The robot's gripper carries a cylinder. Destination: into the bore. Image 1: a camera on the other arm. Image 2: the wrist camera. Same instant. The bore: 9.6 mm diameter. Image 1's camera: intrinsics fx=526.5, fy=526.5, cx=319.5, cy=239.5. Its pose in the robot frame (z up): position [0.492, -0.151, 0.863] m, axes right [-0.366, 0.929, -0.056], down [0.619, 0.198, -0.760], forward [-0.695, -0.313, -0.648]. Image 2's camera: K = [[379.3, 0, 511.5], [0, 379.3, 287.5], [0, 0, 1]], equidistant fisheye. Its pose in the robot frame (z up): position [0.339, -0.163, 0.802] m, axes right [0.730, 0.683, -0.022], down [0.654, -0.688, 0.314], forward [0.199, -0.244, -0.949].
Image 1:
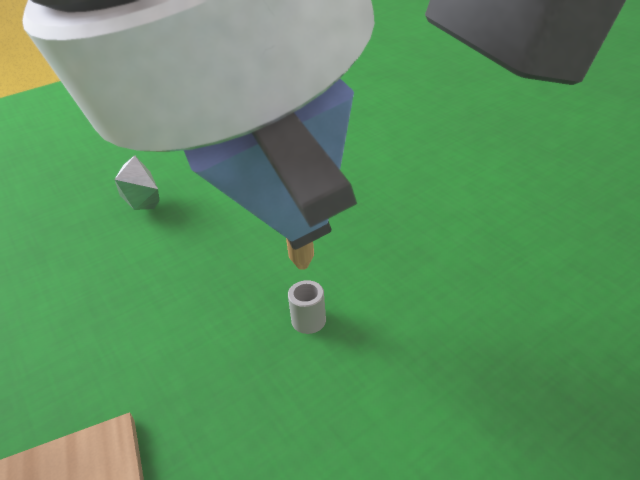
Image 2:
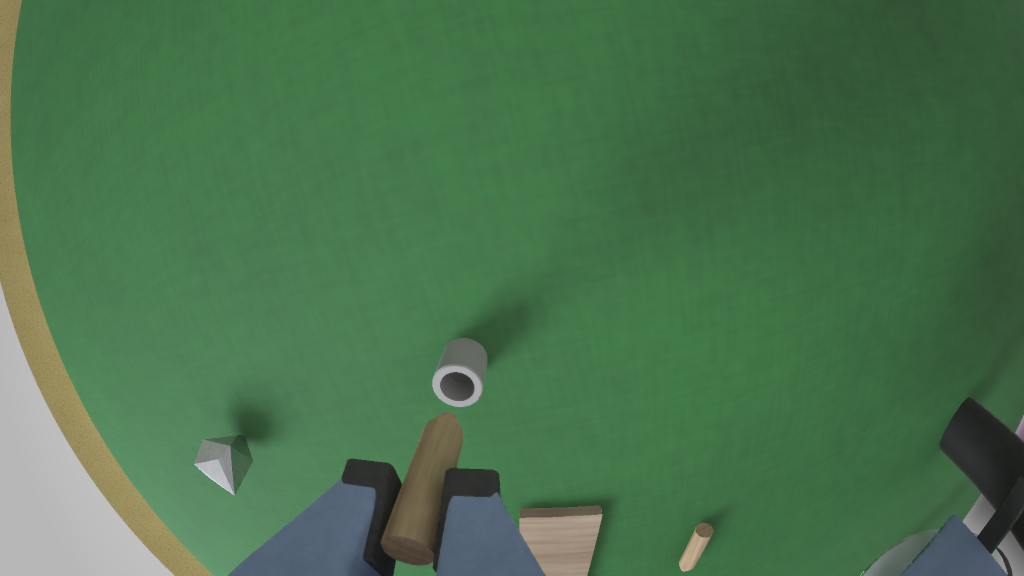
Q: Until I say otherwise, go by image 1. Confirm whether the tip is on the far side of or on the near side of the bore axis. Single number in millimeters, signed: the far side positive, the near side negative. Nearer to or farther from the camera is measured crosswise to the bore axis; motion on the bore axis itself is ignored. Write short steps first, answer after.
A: Image 1: tip at [302, 265], bore at [305, 292]
Image 2: tip at [448, 418], bore at [457, 387]
Let g be the gap along the axis, d the offset away from image 1's camera, and s the offset to the right in image 1
s ≈ -0.1 mm
In image 1 it looks 9.9 mm out along the axis: 0.7 g + 0.72 d = 9.9
In image 2 it looks 0.0 mm across the axis (right is positive): -1.0 d - 0.01 s = 0.0
Solving: g = 14.1 mm, d = 0.0 mm
=> 0.0
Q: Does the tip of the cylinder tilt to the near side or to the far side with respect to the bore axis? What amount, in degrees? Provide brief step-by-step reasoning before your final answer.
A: If it were straight, the cylinder would be seen about 47° from end-on
It's seen about 49° from end-on
Its back end leans 49 - 47 = 2° to the far side, so its tip points to the near side
=> near side, 2°
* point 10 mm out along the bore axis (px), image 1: [303, 273]
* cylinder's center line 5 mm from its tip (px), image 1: [301, 255]
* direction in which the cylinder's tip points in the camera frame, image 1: [0.07, 0.78, 0.63]
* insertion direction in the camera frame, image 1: [0.06, 0.76, 0.65]
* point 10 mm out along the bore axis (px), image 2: [451, 408]
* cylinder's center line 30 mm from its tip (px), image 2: [418, 516]
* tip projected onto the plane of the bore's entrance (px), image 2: [457, 387]
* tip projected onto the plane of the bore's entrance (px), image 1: [305, 292]
